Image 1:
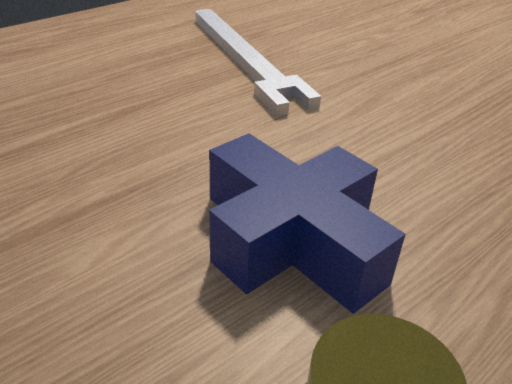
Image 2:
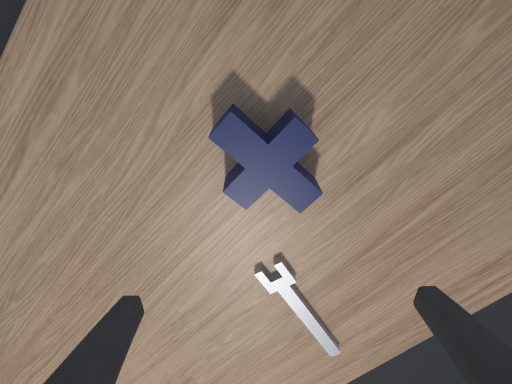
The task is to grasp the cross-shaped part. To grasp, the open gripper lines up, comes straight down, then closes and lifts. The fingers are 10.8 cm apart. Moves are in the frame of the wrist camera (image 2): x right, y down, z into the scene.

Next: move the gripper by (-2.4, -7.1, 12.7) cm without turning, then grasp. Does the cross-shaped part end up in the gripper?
Yes

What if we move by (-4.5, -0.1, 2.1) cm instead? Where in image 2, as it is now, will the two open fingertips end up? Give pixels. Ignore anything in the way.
(64, 283) and (294, 276)

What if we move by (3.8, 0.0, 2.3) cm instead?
(242, 284) and (467, 277)

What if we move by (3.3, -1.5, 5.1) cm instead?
(235, 241) and (421, 236)

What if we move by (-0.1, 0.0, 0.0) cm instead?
(138, 304) and (411, 295)

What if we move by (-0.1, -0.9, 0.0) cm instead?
(138, 280) and (411, 272)

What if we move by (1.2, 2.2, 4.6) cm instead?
(198, 309) and (390, 303)

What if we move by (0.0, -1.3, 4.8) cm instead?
(177, 247) and (367, 241)

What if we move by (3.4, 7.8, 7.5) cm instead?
(239, 375) and (401, 369)
